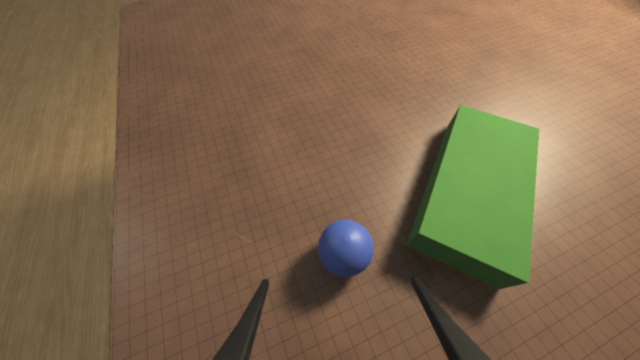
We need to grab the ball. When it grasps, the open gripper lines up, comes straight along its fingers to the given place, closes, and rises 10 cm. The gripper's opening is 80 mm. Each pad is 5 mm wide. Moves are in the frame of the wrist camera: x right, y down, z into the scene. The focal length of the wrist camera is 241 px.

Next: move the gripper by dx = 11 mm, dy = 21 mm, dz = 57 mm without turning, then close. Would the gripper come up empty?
Yes.

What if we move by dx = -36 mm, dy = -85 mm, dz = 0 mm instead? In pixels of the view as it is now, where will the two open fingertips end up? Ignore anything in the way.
(203, 130) and (346, 128)

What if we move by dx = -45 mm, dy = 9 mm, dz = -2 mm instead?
(187, 300) and (331, 298)
